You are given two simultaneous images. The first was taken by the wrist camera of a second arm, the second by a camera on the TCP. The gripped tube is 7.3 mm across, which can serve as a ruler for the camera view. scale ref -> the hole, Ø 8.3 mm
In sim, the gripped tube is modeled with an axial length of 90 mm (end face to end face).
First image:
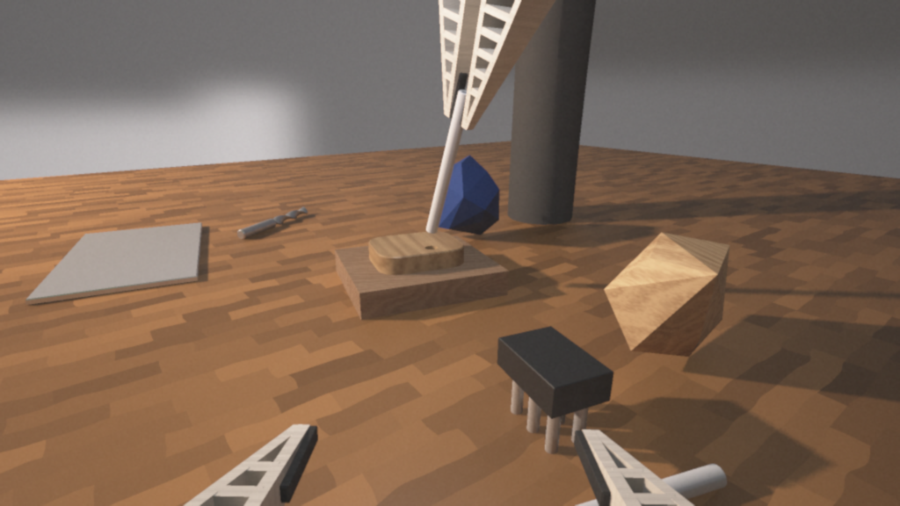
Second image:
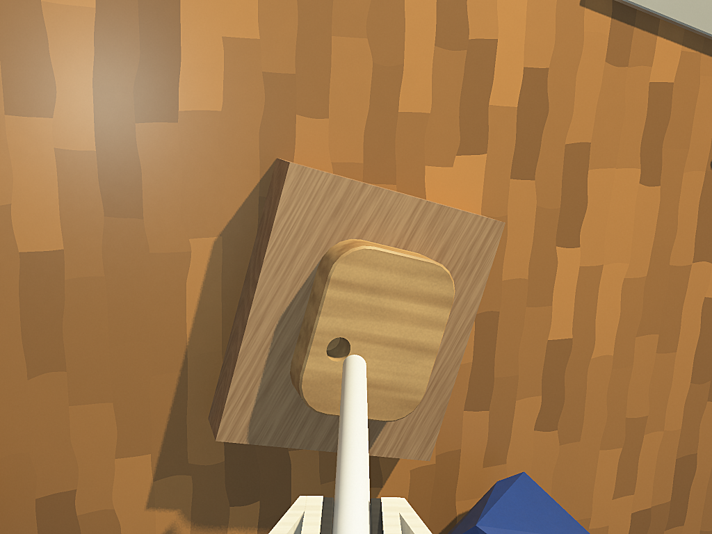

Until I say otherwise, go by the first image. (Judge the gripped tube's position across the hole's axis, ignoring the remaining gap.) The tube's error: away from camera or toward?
Away from the camera.
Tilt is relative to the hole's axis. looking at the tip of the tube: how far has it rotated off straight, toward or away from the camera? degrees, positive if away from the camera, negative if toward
+17°
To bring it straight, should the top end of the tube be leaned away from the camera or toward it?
Lean it 17 degrees away from the camera.
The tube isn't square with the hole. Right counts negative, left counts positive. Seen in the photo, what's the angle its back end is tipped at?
-12°
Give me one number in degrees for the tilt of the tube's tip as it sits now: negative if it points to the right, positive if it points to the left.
+12°
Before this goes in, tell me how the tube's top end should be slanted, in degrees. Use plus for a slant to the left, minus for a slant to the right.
+12°
